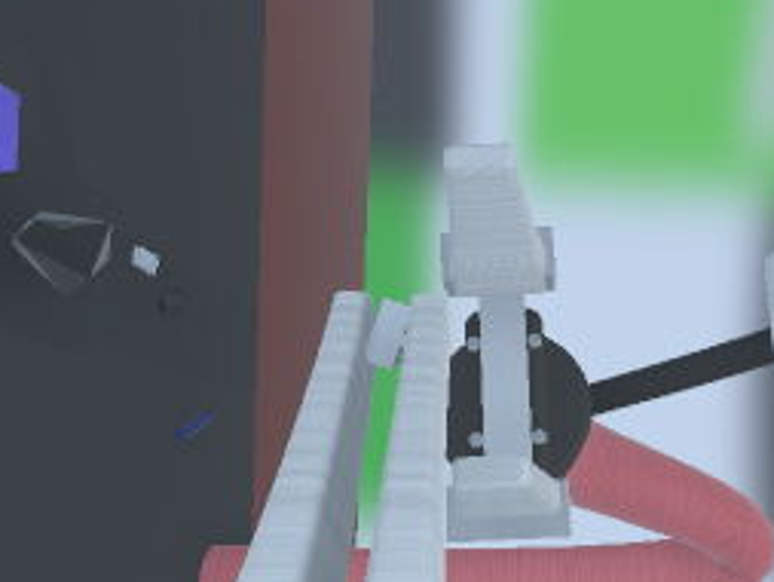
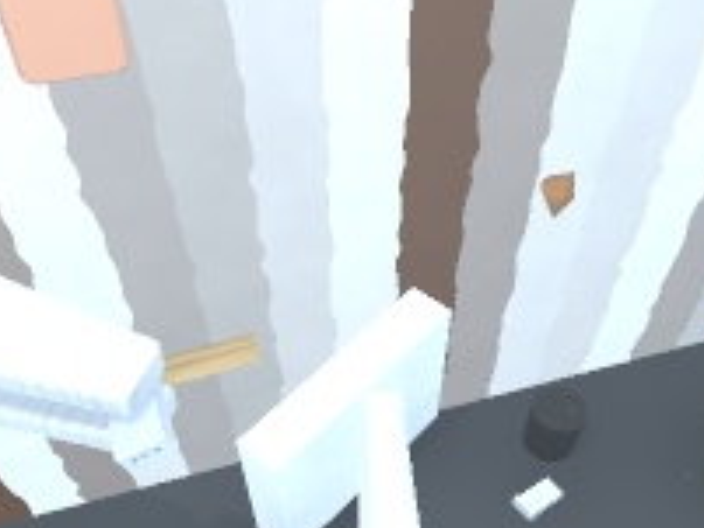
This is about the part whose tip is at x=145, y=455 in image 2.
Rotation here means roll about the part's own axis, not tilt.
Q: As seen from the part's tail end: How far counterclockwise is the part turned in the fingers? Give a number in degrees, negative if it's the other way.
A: -18
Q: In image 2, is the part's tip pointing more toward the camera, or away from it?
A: toward
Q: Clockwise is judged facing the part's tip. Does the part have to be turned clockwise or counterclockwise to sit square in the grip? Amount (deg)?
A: clockwise, 18°
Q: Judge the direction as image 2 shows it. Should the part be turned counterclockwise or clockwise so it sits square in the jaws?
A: clockwise
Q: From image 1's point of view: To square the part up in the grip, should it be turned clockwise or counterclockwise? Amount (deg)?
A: counterclockwise, 18°
